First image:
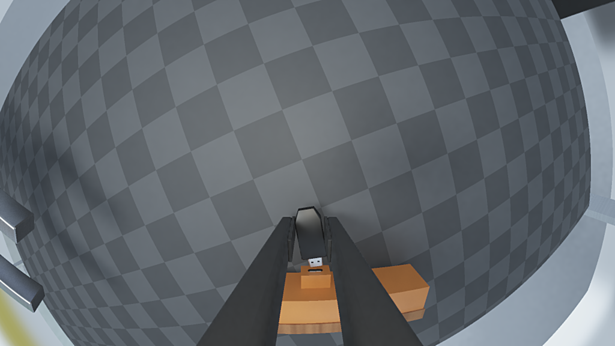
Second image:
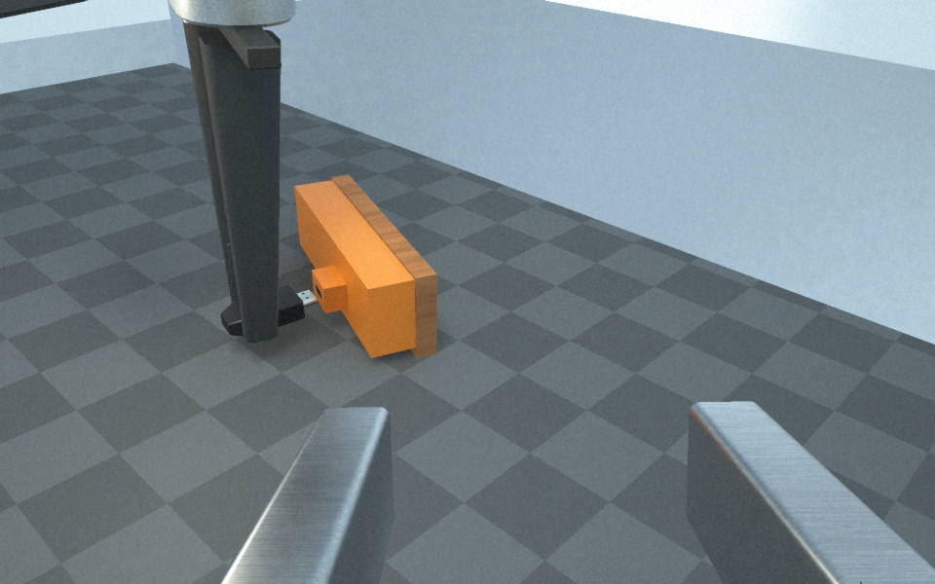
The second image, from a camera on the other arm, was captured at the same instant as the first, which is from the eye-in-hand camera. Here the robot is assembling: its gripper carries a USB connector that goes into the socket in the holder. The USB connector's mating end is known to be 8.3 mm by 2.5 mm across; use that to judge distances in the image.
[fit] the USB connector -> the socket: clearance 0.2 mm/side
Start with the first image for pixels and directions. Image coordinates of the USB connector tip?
(316, 265)

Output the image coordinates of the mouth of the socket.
(315, 270)

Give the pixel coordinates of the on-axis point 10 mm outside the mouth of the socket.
(315, 255)

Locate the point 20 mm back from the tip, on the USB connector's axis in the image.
(310, 235)

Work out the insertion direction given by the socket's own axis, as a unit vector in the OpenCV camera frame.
[0.00, 0.99, 0.15]

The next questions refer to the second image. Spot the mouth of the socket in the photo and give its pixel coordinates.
(318, 291)

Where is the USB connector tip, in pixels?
(313, 295)

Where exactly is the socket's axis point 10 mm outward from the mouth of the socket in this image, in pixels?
(293, 296)

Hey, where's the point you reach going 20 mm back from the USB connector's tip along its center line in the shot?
(265, 311)

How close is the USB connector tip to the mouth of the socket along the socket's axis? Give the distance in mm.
2 mm

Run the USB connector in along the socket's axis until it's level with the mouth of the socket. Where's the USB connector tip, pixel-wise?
(318, 294)

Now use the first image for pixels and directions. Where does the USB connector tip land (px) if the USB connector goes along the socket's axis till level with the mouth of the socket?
(316, 268)

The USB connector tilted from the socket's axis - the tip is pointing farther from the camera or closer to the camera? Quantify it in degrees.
1.3° closer

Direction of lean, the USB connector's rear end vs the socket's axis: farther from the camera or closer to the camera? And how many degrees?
1.3° farther

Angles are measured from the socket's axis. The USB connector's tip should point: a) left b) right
a

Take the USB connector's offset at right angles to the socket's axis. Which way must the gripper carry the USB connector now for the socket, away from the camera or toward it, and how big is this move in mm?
Toward the camera, 2 mm.

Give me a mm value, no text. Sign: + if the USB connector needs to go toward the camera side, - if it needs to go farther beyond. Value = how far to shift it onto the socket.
2
